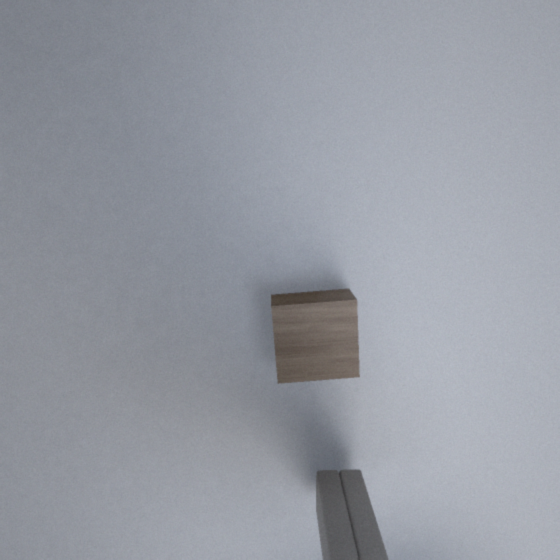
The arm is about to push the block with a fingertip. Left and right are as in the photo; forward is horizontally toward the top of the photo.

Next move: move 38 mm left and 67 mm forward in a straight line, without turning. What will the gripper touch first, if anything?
The block
